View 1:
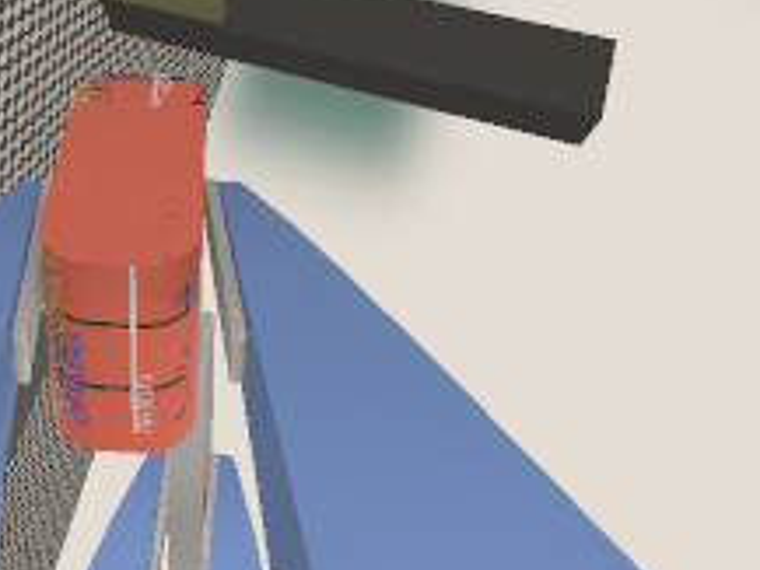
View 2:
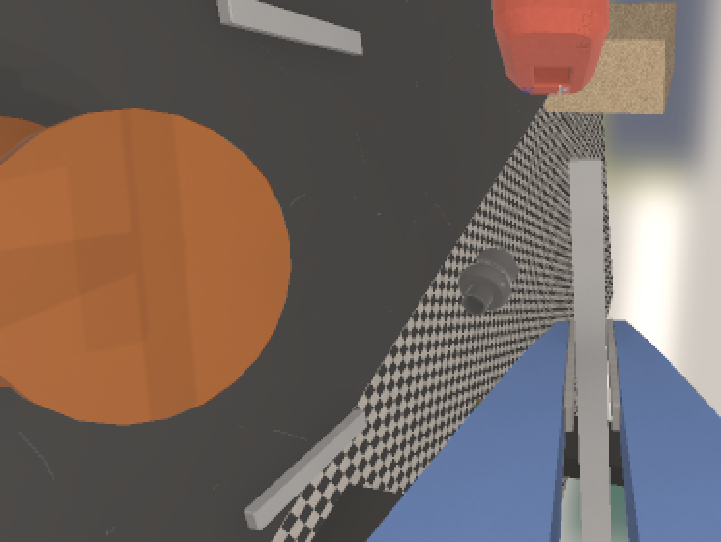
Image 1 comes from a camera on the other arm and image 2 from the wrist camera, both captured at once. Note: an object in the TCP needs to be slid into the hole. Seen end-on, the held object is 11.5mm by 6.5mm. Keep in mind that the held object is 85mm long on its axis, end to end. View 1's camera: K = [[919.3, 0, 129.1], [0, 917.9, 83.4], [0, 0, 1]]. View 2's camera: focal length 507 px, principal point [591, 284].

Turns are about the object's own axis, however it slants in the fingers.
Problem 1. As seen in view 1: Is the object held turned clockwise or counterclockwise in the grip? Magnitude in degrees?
1 degree clockwise

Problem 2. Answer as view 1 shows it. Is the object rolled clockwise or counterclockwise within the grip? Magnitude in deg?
1 degree clockwise
